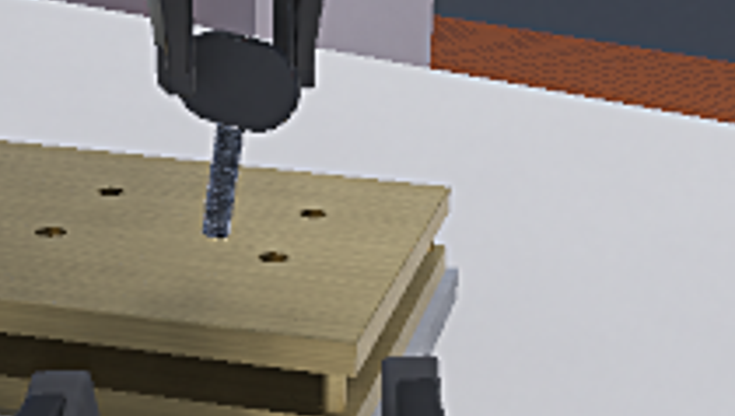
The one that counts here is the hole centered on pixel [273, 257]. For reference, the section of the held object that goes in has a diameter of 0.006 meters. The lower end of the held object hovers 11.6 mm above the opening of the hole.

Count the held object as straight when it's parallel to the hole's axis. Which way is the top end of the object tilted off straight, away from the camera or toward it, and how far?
Toward the camera, 5 degrees

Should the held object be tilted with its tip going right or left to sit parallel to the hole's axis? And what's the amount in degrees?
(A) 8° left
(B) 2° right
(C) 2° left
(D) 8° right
D

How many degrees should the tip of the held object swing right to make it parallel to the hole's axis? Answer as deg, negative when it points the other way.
8

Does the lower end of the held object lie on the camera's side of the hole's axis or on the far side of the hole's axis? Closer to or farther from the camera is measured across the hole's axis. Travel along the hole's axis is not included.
Camera's side

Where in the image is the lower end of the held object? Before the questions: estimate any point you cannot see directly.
[215, 233]

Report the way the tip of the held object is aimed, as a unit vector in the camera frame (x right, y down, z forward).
[-0.20, 0.88, 0.43]

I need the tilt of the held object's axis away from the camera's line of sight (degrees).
66°

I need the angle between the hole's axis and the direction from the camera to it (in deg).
71°

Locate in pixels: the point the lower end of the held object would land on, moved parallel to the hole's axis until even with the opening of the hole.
[215, 285]

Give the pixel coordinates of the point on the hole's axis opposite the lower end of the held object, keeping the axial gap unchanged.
[274, 208]

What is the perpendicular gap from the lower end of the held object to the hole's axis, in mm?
22.2 mm
